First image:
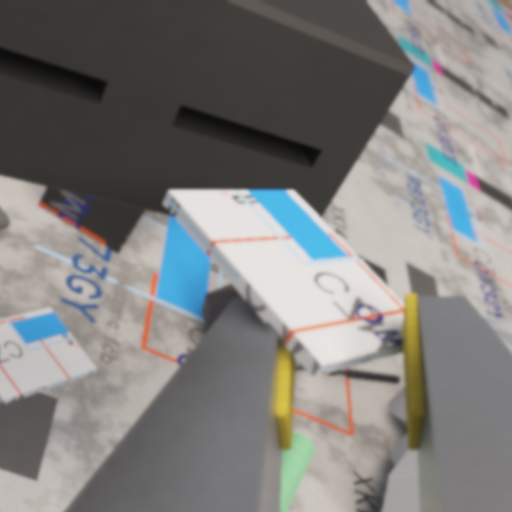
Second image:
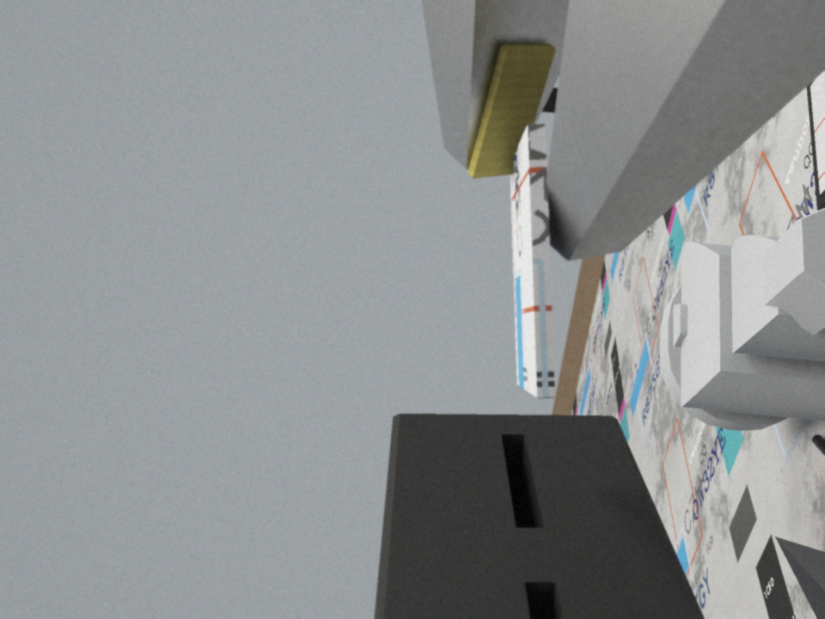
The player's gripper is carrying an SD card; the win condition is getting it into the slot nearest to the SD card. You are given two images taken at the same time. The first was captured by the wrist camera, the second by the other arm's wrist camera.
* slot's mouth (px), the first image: (250, 138)
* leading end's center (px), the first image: (232, 195)
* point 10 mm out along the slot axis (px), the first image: (268, 176)
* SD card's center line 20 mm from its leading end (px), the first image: (320, 291)
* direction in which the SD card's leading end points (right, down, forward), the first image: [-0.60, -0.70, 0.38]
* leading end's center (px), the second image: (534, 391)
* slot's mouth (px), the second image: (520, 476)
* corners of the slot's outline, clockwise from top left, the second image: (501, 434), (524, 434), (544, 528), (515, 527)
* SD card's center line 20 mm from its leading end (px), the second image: (528, 237)
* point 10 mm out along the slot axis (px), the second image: (523, 414)
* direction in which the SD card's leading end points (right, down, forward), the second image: [0.03, 1.00, -0.03]
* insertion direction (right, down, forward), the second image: [0.00, 0.94, 0.34]
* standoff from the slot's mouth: 17.6 mm
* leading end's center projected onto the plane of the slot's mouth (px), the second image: (527, 508)
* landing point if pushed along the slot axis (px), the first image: (203, 125)

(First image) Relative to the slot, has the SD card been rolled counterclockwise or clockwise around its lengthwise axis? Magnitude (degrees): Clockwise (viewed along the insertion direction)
0 degrees

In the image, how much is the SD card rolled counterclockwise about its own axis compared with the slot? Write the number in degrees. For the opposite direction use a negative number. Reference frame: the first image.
0

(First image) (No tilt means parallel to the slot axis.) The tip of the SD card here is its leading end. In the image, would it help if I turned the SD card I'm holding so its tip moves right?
Yes

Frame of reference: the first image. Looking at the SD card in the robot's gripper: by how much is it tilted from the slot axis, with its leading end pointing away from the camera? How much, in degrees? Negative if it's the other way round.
-14

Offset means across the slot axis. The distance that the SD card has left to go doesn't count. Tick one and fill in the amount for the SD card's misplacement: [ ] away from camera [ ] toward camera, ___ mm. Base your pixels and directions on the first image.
Toward camera, 5.7 mm

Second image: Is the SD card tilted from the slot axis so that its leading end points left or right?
right

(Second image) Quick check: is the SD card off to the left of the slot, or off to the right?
It's off to the right.

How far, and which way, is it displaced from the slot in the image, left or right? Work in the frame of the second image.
1.3 mm right
